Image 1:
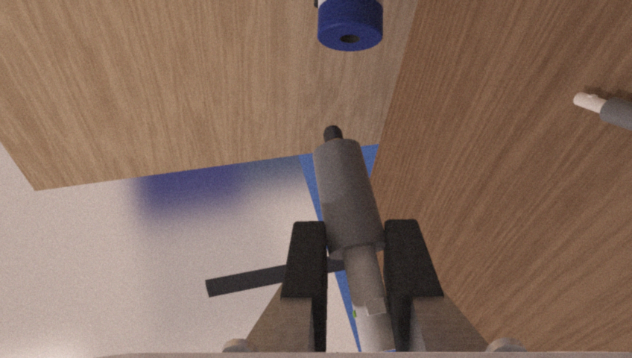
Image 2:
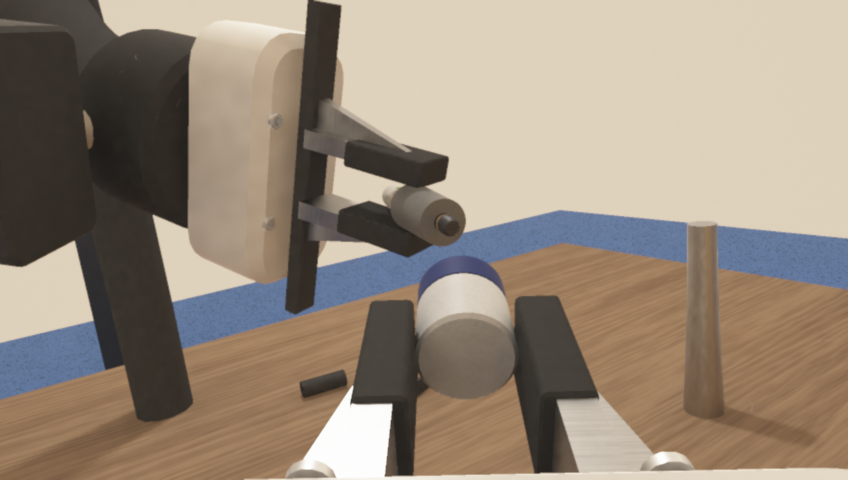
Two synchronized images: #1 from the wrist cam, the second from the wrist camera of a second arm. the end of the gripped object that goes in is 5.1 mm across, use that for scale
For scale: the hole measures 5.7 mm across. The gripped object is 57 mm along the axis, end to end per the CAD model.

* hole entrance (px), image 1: [349, 38]
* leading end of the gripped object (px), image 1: [331, 128]
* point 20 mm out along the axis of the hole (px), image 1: [348, 109]
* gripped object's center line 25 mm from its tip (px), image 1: [350, 215]
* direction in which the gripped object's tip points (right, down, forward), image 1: [-0.17, -0.90, 0.40]
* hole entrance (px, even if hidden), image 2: [460, 293]
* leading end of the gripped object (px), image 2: [452, 227]
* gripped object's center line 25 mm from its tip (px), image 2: [421, 211]
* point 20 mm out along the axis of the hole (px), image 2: [457, 254]
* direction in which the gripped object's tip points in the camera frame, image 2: [0.31, 0.21, -0.93]
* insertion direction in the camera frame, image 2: [-0.02, 0.39, -0.92]
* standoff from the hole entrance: 26.0 mm
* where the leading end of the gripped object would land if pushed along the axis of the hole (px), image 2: [456, 274]
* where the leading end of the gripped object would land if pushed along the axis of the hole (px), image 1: [334, 36]
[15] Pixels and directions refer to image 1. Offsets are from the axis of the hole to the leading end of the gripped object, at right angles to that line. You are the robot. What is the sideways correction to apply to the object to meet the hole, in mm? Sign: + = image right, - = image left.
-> +4.4 mm
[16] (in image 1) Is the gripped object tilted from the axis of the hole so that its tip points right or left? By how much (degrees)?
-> 12 degrees left
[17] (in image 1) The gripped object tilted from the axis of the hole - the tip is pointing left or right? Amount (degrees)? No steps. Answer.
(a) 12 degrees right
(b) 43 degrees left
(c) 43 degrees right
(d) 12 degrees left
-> d
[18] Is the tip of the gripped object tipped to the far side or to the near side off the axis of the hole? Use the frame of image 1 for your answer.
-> far side
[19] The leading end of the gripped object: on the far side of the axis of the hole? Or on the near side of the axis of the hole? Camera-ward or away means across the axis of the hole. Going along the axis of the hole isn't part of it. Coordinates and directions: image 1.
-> near side
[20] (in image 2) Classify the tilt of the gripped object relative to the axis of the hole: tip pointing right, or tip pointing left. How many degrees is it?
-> 20 degrees right
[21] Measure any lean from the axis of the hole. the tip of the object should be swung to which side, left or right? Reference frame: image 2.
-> left
